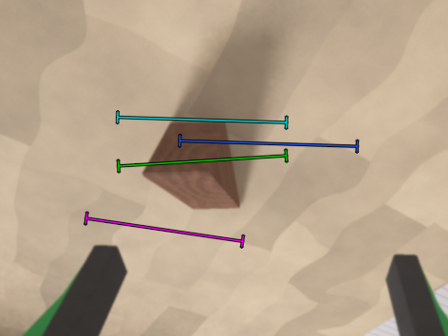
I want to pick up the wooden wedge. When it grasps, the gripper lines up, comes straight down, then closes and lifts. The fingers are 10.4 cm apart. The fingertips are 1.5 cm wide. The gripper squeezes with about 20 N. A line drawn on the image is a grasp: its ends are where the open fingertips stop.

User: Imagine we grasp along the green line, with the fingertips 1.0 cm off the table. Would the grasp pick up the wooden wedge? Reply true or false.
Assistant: true
